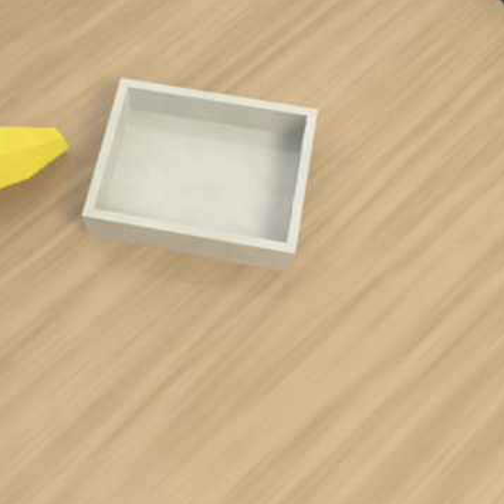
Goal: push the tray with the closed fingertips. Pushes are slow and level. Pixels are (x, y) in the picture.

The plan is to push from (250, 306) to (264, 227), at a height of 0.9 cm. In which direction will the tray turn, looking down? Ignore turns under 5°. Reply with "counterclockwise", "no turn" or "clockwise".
counterclockwise
